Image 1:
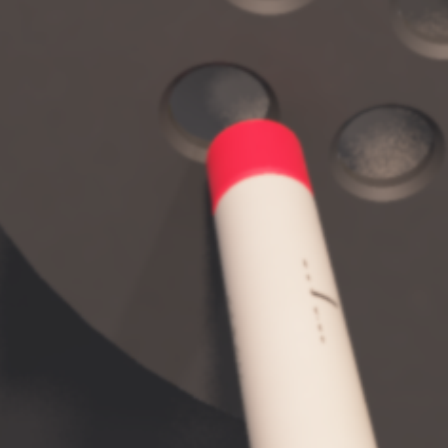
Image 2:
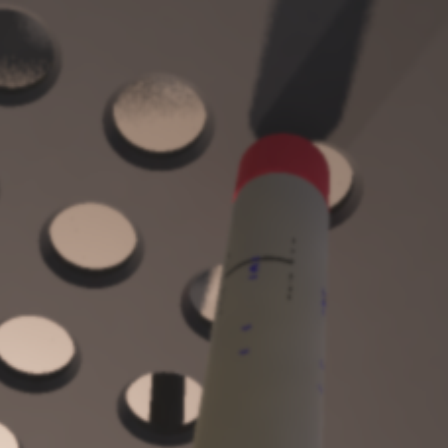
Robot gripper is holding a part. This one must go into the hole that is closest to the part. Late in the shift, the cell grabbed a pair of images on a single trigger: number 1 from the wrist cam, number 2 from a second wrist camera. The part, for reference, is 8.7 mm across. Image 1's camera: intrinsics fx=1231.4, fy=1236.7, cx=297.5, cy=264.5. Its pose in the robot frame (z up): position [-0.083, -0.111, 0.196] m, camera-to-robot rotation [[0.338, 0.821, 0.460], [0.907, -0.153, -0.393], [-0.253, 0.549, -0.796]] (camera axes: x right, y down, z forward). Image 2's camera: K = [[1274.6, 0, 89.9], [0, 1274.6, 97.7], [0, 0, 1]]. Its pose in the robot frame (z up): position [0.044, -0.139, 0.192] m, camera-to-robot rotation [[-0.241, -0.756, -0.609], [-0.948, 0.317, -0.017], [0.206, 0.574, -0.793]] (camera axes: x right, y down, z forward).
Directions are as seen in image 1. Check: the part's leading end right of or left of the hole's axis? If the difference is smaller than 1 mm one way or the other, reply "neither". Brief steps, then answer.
Leading end at (252, 153), hole at (219, 114)
Gap along the axis ≈ 2.0 mm
Pushed straight in, it lands at (252, 140)
Its miss has a component of 32.1 px right
Scale that way ≈ 10.96 px/mm
Offset = 32.1 / 10.96 = 2.9 mm
Answer: Right
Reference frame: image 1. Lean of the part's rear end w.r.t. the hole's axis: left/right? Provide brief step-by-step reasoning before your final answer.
Leading end at (252, 153)
30 mm back along its center line: (303, 401)
If it were straight, that would be at (264, 393)
The difference has a component of 39.2 px right
At about 13.73 px/mm, that's 39.2 / 13.73 = 2.9 mm
Its rear end leans asin(2.9 / 30) = 6° that way, so its leading end points left
Answer: Right
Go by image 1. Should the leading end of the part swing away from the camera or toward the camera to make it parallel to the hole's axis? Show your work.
Leading end at (252, 153)
30 mm back along its center line: (303, 401)
If it were straight, that would be at (264, 393)
The difference has a component of 10.4 px away from the camera
At about 9.56 px/mm, that's 10.4 / 9.56 = 1.1 mm
Its rear end leans asin(1.1 / 30) = 2° that way, so its leading end points toward the camera
Answer: Away
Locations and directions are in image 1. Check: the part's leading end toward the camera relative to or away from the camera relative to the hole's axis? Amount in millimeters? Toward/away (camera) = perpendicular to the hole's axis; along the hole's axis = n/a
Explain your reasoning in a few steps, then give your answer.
Image 1: leading end at (252, 153), hole at (219, 114)
Image 2: leading end at (284, 169), hole at (307, 187)
Let g be the gap along the axis, d the offset away from image 1's camera, and s the offset to the right in image 1
s ≈ 2.9 mm
In image 1 it looks 3.5 mm out along the axis: 0.55 g + 0.83 d - 0.02 s = 3.5
In image 2 it looks -2.0 mm out along the axis: 0.53 g - 0.81 d - 0.24 s = -2.0
Solving: g = 2.0 mm, d = 2.9 mm
Answer: Away, 2.9 mm
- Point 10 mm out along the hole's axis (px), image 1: (220, 180)
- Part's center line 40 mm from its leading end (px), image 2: (257, 445)
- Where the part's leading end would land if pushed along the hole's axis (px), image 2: (283, 158)
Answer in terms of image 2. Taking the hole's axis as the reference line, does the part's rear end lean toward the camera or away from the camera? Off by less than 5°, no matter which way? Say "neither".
neither
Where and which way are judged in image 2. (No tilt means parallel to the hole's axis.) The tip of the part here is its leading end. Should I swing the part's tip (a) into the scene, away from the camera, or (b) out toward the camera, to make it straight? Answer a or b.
b
